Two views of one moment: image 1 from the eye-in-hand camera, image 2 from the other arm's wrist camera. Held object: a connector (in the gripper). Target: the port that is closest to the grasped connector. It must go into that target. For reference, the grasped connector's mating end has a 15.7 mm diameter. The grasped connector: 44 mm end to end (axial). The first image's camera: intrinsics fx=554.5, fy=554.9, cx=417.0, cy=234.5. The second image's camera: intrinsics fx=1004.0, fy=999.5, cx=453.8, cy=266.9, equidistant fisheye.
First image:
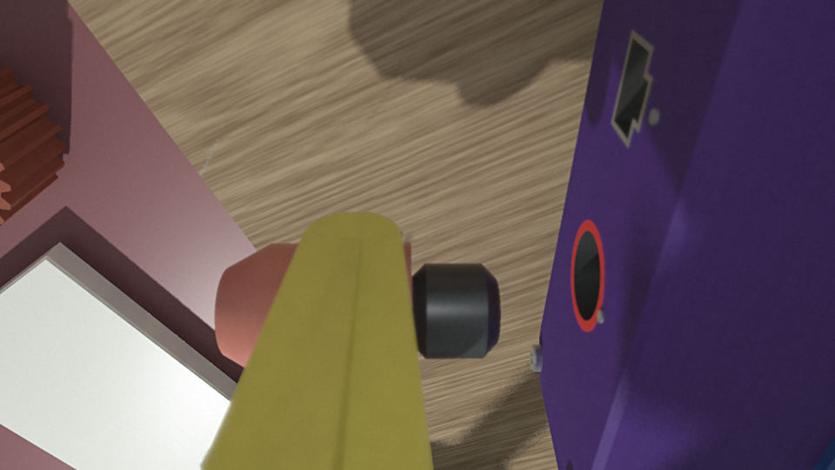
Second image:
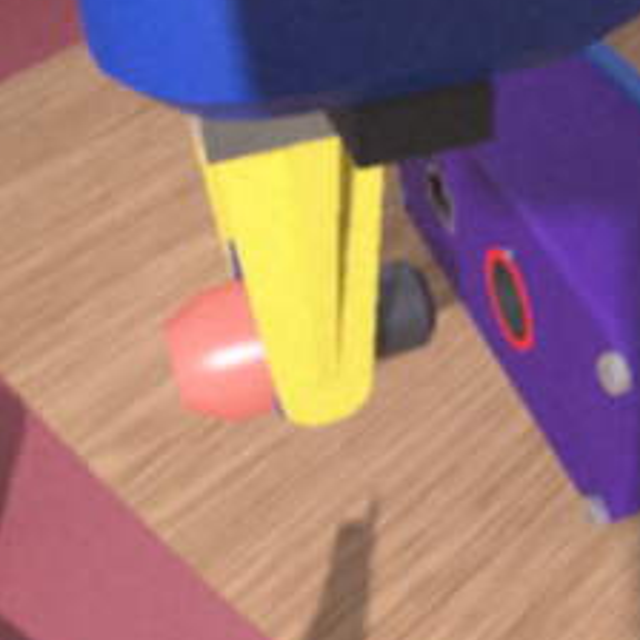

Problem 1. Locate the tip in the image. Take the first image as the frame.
(495, 310)
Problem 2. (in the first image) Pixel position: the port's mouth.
(586, 275)
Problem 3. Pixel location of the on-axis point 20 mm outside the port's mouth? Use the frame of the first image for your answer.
(472, 271)
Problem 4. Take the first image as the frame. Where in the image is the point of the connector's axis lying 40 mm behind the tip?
(253, 310)
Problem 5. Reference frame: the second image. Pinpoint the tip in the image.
(425, 300)
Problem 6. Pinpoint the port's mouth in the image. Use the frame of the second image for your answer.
(508, 299)
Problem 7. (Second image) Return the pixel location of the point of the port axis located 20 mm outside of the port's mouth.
(405, 331)
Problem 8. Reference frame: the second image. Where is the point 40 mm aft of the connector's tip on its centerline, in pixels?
(196, 361)
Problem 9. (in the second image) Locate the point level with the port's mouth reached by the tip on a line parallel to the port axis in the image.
(513, 273)
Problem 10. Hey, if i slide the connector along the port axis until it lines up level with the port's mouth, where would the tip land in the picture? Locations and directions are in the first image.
(595, 313)
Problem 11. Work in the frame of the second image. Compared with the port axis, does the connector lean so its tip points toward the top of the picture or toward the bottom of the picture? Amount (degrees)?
down, 1.3°
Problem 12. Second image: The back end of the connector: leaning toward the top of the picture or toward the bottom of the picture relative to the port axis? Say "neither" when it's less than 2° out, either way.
neither
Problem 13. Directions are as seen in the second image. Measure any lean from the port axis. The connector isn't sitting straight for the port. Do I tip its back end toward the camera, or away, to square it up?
Away
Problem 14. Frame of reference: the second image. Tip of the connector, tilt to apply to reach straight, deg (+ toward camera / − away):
2.0°
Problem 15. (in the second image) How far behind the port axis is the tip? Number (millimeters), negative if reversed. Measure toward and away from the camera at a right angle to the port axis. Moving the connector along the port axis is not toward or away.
-7
